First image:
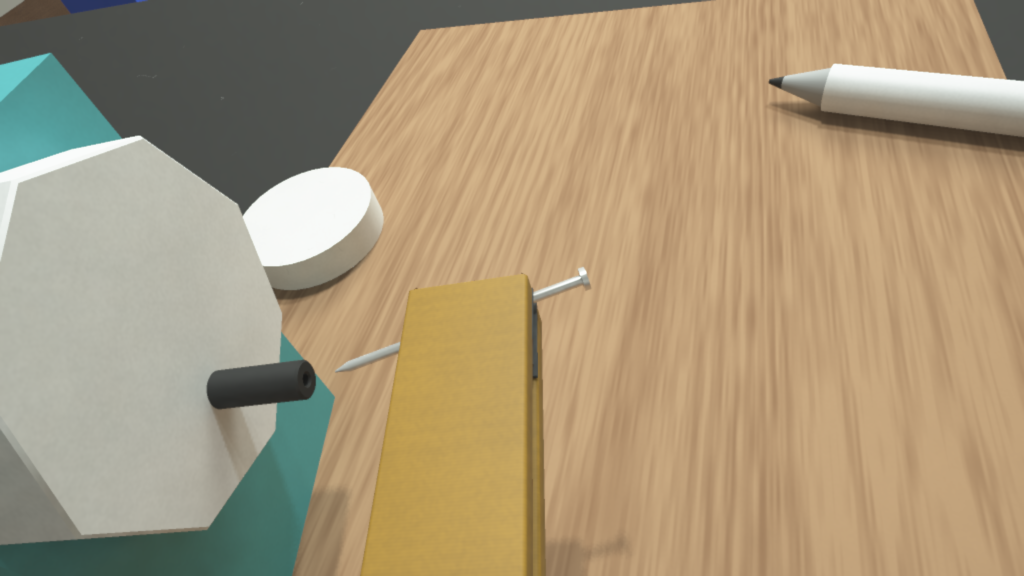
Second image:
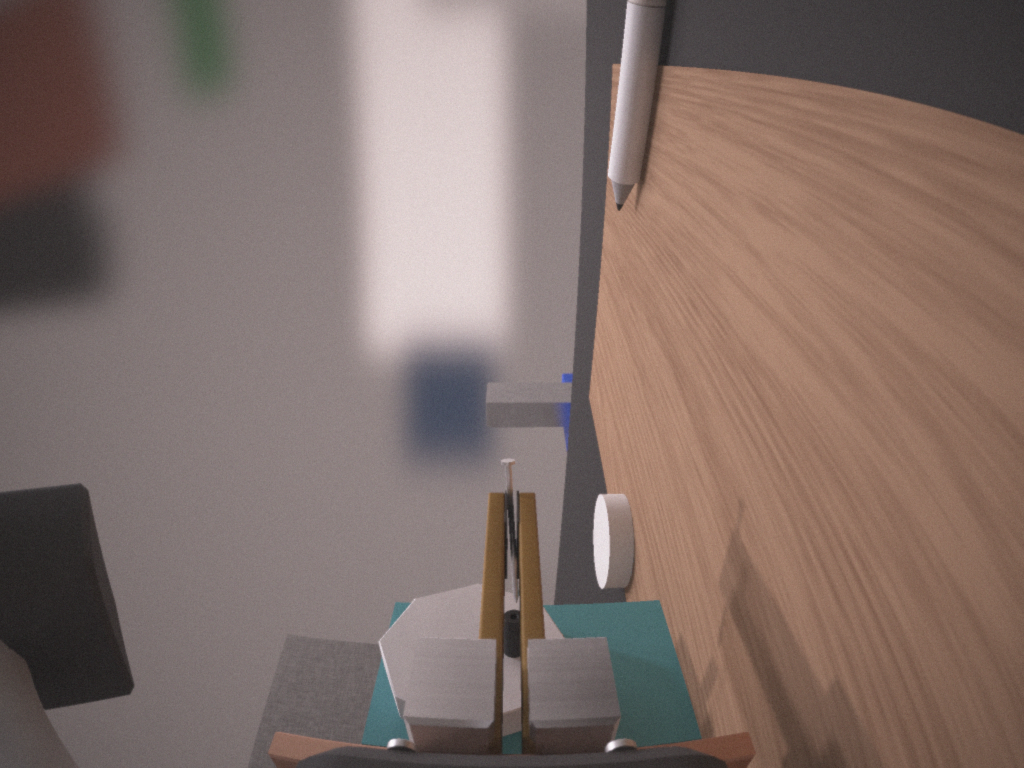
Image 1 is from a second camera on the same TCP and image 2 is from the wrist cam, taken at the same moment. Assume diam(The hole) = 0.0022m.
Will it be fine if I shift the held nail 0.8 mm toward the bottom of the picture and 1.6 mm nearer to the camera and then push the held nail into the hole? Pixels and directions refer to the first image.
No. Swing the held nail's rear end 13.4° toward the bottom of the picture and 6.0° nearer to the camera, pivoting on its tip. Then make that move, and push it straight in.

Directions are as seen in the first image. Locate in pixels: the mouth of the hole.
(307, 379)

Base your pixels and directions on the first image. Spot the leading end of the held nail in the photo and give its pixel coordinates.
(335, 371)

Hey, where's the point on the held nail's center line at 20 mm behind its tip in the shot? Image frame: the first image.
(442, 331)

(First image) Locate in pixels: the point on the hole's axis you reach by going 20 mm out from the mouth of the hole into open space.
(417, 366)

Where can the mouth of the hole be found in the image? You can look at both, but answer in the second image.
(513, 616)

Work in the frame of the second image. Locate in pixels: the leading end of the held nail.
(516, 602)

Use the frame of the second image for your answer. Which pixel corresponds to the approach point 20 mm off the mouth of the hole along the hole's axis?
(514, 569)

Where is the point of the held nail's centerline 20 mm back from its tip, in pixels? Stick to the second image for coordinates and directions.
(513, 545)

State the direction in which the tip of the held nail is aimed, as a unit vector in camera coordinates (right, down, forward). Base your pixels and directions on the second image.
[0.05, 0.99, 0.11]

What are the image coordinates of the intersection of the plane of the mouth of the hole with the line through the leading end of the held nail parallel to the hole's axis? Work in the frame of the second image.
(516, 612)

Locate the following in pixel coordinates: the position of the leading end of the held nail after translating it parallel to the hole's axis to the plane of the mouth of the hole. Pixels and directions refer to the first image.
(311, 374)

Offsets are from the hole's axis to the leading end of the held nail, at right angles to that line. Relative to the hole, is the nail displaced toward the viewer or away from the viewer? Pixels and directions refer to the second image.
Away from the viewer

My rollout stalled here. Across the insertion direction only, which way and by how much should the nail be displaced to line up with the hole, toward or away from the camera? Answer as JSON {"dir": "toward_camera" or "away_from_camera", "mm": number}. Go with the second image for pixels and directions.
{"dir": "toward_camera", "mm": 1.5}

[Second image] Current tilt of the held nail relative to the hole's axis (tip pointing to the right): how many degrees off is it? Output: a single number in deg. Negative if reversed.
3.3

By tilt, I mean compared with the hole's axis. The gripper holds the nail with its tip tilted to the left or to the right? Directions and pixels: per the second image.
The tip is tilted to the right.
